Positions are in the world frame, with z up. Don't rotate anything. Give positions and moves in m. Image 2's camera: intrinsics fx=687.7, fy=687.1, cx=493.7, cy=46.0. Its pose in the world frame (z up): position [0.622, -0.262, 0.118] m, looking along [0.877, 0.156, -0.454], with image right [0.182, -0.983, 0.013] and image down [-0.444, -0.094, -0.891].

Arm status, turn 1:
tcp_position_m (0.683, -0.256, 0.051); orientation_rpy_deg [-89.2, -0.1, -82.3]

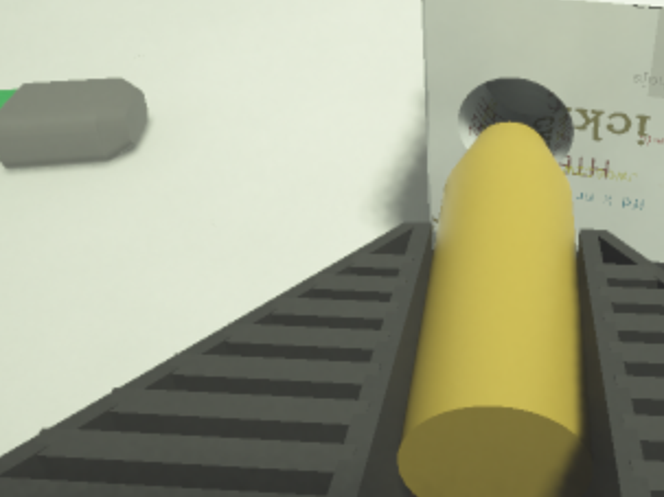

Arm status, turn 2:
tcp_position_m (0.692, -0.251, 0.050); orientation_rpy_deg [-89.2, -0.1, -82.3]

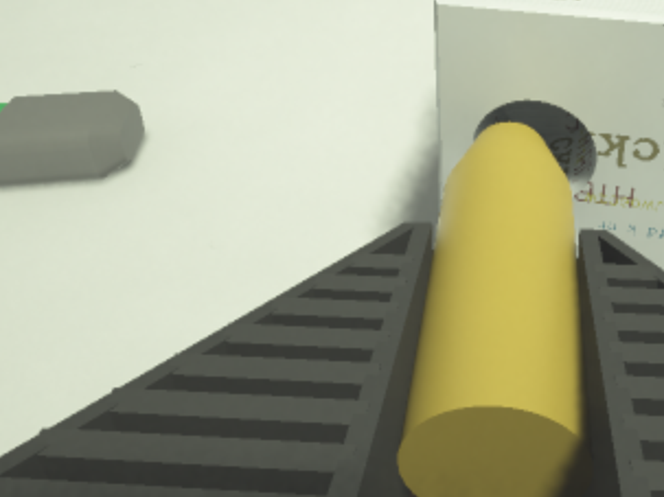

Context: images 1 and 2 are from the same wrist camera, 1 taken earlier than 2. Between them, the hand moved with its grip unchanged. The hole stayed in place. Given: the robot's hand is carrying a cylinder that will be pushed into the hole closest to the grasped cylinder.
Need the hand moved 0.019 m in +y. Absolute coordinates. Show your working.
Now at (0.692, -0.251, 0.050)
Move by (0.000, 0.019, 0.000)
x: 0.692 + 0.000 = 0.692
y: -0.251 + 0.019 = -0.232
z: 0.050 + 0.000 = 0.050
Answer: (0.692, -0.232, 0.050)
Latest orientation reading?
[-89.2, -0.1, -82.3]
